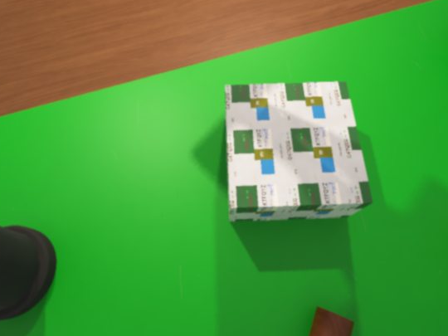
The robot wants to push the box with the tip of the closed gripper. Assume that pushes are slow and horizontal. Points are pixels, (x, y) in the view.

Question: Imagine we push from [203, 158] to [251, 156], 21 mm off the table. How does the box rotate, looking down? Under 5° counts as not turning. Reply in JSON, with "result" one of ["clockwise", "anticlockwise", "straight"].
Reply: {"result": "straight"}

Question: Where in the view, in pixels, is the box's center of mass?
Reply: [287, 152]

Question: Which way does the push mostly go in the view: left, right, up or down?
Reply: right
